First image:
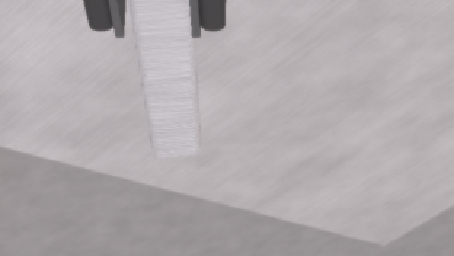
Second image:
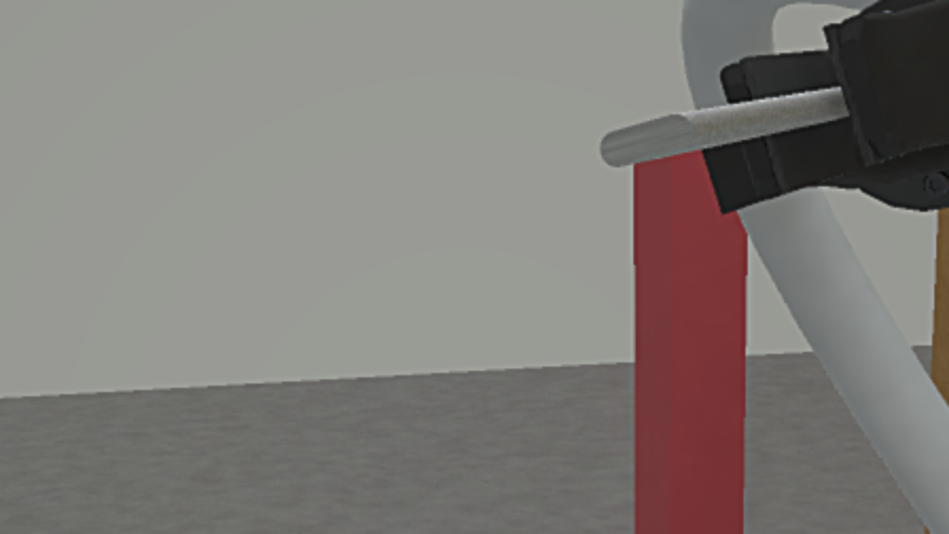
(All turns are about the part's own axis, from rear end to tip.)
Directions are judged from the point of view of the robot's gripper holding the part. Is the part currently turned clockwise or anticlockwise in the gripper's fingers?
Anticlockwise

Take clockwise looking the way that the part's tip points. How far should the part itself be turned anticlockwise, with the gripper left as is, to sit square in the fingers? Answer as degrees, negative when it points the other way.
-5

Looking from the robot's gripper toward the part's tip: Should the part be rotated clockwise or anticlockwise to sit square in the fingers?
Clockwise

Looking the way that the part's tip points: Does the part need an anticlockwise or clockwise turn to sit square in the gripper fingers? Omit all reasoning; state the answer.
Clockwise

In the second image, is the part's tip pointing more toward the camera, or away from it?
Toward
